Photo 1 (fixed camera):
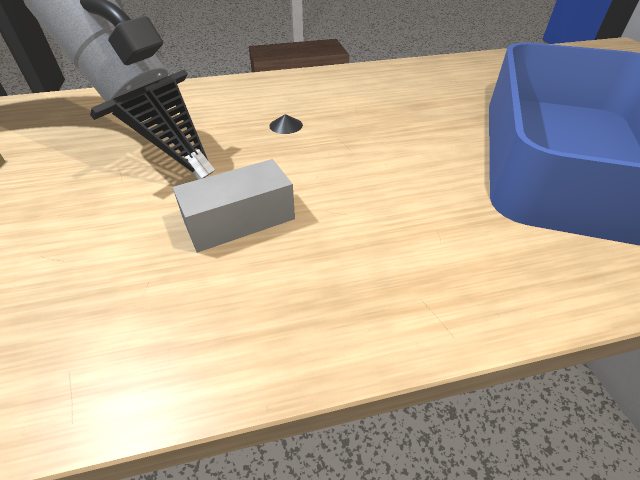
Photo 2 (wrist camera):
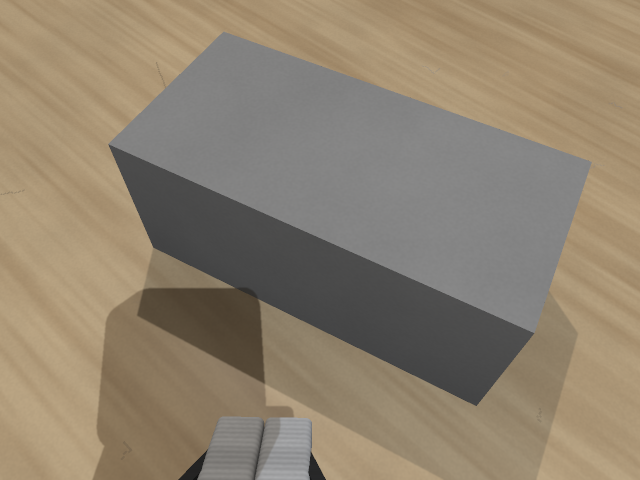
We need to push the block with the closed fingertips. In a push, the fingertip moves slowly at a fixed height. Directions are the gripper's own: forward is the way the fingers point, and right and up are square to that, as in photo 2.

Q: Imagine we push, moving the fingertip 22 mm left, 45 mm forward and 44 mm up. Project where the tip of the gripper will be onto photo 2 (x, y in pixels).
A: (196, 187)

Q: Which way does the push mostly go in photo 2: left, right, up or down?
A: up

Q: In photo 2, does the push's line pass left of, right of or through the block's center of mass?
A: Left of it

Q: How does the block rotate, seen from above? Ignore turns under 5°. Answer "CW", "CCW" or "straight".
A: CW
